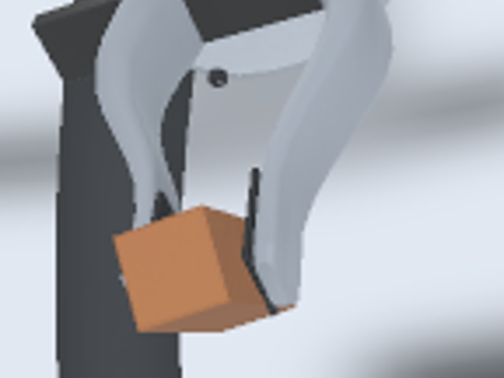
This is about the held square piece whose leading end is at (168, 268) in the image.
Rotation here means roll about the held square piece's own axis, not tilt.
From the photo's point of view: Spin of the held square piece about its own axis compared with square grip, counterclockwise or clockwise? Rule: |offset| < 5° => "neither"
counterclockwise
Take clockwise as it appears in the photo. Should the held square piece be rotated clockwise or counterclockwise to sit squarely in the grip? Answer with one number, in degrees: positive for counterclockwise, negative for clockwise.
-7
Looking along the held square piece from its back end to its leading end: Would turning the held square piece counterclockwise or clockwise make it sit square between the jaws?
counterclockwise
